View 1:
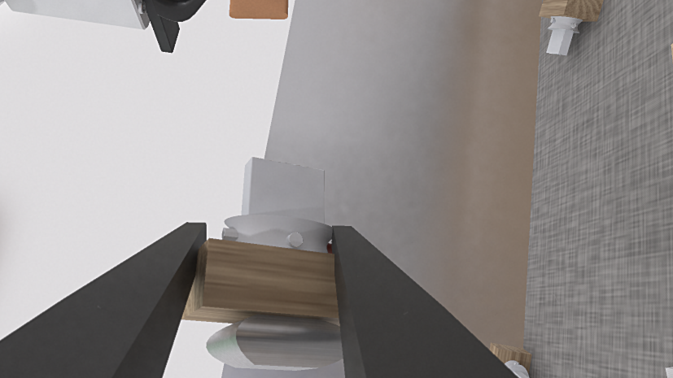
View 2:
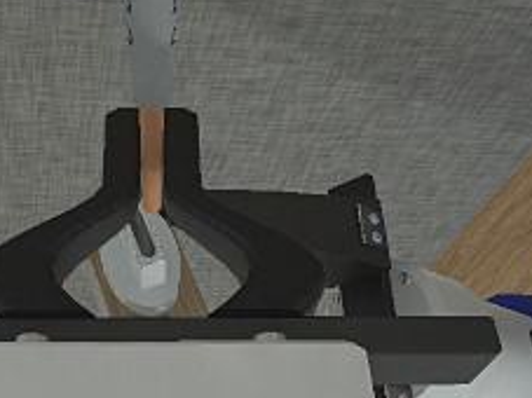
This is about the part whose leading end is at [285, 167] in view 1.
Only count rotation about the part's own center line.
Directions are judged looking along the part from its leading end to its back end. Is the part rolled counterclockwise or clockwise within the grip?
counterclockwise

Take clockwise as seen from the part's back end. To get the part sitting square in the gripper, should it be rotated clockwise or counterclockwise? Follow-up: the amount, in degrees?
counterclockwise, 21°

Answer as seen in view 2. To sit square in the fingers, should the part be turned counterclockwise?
no
